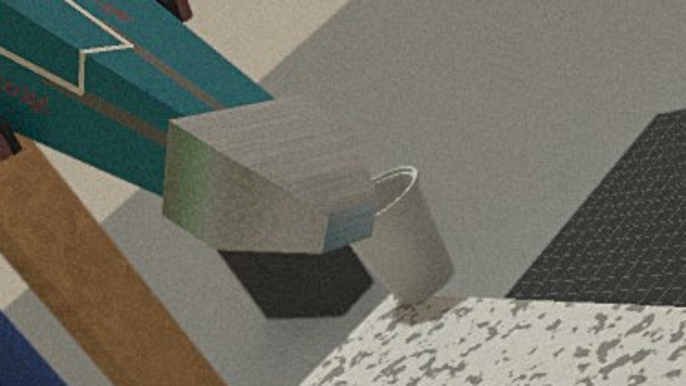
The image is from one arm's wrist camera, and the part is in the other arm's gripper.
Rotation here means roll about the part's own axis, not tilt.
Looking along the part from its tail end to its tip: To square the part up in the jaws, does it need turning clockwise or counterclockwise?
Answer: clockwise
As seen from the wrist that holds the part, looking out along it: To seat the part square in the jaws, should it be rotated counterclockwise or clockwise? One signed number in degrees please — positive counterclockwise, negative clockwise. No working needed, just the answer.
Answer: -29
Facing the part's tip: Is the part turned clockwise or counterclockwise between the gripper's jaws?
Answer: clockwise
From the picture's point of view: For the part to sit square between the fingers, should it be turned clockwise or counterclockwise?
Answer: counterclockwise
